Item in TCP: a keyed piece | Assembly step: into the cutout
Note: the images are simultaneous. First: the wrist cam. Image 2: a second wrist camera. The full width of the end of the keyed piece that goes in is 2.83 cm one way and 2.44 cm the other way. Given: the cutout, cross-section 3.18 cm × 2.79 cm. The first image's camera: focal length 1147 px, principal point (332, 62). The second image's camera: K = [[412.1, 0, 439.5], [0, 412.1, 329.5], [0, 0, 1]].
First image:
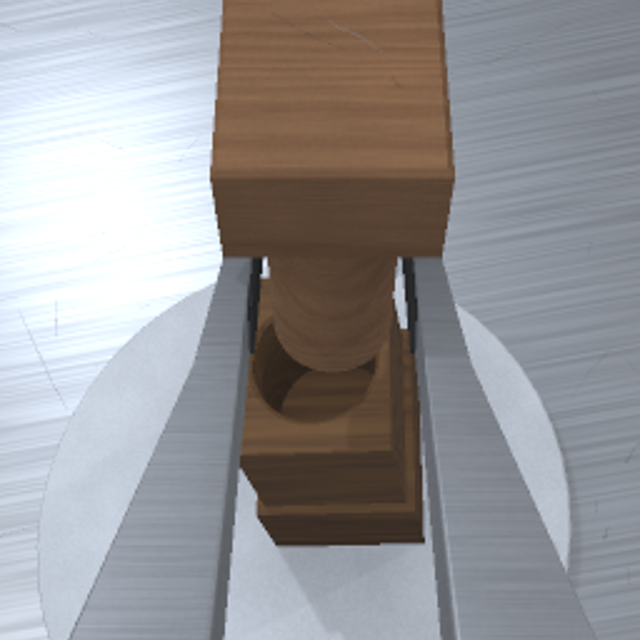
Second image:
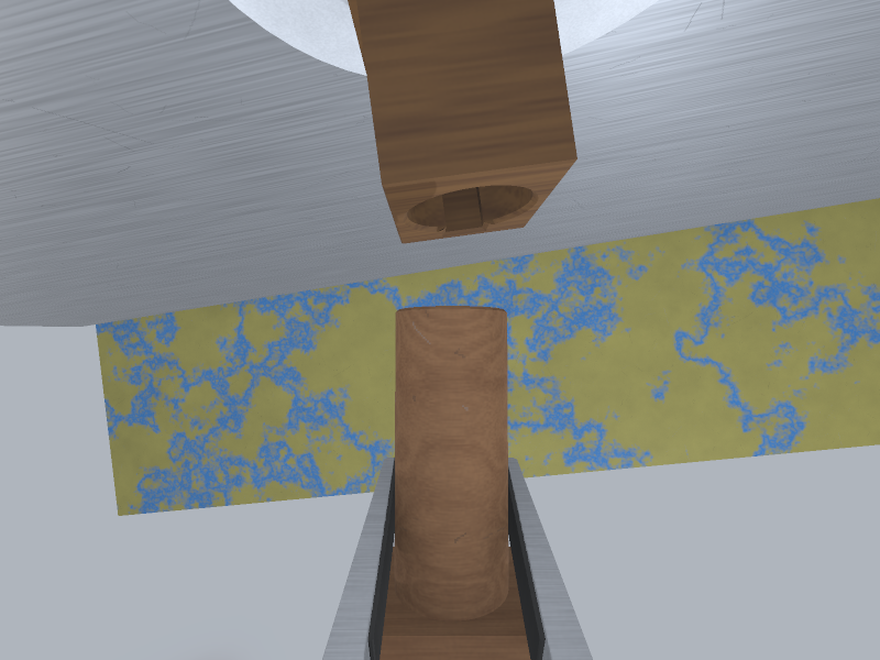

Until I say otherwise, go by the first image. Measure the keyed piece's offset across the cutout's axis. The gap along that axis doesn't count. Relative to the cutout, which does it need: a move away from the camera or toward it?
away
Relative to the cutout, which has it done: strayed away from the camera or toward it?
toward
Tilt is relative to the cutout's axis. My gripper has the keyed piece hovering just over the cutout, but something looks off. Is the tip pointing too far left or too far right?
Too far left.
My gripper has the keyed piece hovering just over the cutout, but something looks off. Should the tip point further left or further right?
Further right.
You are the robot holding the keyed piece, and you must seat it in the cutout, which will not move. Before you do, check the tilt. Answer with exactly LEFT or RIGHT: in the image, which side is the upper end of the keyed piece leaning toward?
RIGHT
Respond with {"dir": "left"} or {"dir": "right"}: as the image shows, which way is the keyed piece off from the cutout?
{"dir": "right"}
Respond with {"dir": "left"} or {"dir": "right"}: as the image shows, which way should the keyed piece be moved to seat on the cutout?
{"dir": "left"}
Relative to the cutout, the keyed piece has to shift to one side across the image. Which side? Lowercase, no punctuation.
left
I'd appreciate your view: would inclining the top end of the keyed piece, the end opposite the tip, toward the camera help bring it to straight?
No
